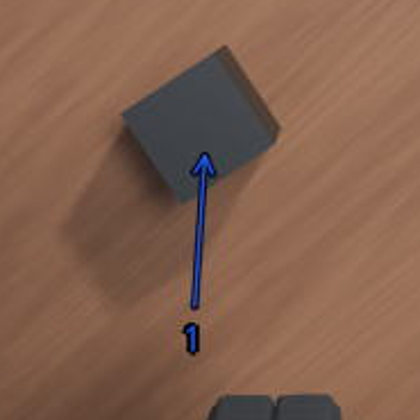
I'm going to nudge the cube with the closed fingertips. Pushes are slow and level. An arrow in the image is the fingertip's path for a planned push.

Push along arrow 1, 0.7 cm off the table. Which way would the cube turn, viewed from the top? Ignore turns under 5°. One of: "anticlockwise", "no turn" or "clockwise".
clockwise
